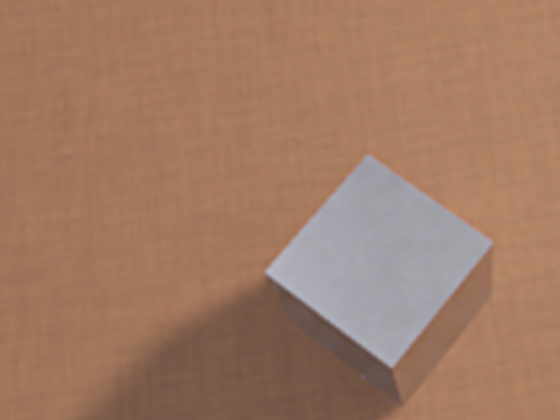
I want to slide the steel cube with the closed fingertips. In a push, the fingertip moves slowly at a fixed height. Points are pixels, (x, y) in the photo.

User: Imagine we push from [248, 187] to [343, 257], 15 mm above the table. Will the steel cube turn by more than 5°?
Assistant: No
